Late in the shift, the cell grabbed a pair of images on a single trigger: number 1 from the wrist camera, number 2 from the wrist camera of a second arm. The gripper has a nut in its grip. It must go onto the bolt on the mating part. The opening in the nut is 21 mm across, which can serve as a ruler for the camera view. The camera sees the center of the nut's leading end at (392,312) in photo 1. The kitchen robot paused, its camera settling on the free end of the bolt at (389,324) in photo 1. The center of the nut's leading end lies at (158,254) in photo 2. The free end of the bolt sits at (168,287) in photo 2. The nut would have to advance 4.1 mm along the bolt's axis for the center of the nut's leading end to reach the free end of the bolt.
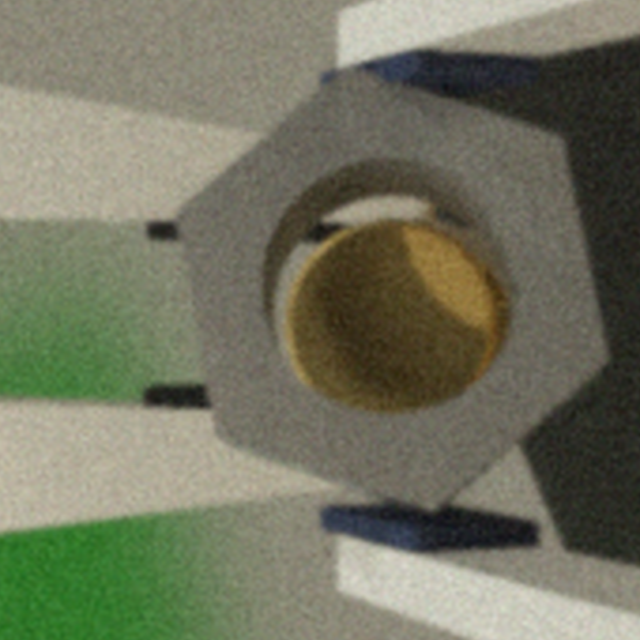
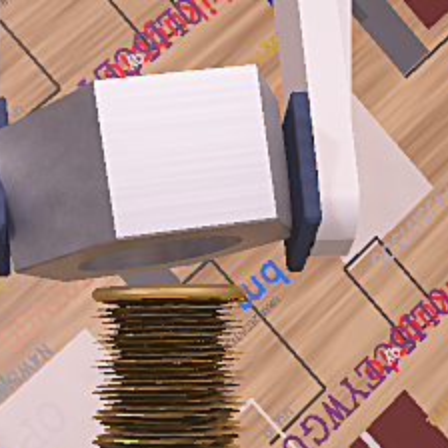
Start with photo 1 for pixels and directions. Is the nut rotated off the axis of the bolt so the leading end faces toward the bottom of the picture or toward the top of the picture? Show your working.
Leading end at (392,312)
10 mm back along its center line: (391,296)
If it were straight, that would be at (383,313)
The difference has a component of 16.3 px toward the top of the picture
At about 11.91 px/mm, that's 16.3 / 11.91 = 1.4 mm
Its tail end leans asin(1.4 / 10) = 8° that way, so its leading end points toward the bottom of the picture
=> down
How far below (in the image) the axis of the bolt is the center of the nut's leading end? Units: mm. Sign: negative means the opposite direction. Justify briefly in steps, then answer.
Leading end at (392,312), bolt at (389,324)
Gap along the axis ≈ 4.1 mm
Pushed straight on, it lands at (395,312)
Its miss has a component of 12.5 px toward the top of the picture
Scale that way ≈ 11.01 px/mm
Offset = 12.5 / 11.01 = 1.1 mm
=> -1.1
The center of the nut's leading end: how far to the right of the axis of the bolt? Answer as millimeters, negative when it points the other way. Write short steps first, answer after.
Leading end at (392,312), bolt at (389,324)
Gap along the axis ≈ 4.1 mm
Pushed straight on, it lands at (395,312)
Its miss has a component of 5.4 px to the right
Scale that way ≈ 10.99 px/mm
Offset = 5.4 / 10.99 = 0.5 mm
=> +0.5
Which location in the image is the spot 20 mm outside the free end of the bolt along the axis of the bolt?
(372,327)
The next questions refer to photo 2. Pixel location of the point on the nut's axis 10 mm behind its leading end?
(147,174)
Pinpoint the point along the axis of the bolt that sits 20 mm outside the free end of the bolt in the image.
(168,121)
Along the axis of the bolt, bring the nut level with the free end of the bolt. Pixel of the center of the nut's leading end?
(158,287)
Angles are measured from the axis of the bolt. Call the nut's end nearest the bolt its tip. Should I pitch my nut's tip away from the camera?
Yes.
